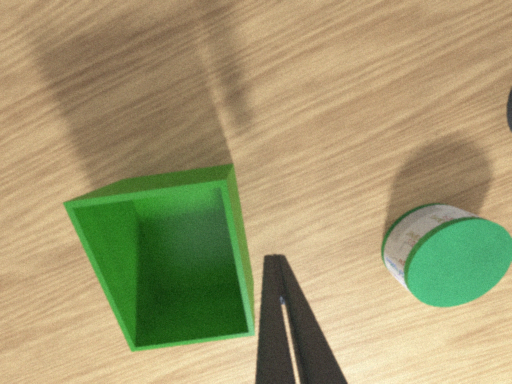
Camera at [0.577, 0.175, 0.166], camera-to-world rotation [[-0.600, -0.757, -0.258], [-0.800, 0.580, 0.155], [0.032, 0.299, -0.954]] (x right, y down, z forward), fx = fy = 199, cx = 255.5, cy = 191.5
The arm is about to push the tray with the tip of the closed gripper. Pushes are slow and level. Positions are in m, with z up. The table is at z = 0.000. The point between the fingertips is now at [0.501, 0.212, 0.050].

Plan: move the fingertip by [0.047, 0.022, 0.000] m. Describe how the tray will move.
It slides, and turns counterclockwise by about 20° (seen from above).

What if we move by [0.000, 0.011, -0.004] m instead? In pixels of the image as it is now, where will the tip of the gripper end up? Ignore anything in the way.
[260, 262]

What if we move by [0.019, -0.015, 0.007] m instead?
[277, 230]

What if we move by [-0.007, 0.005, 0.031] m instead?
[281, 306]

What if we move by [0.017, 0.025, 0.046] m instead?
[221, 323]

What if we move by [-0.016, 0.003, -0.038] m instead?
[276, 245]

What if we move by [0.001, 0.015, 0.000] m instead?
[255, 267]

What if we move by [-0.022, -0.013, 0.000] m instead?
[307, 269]
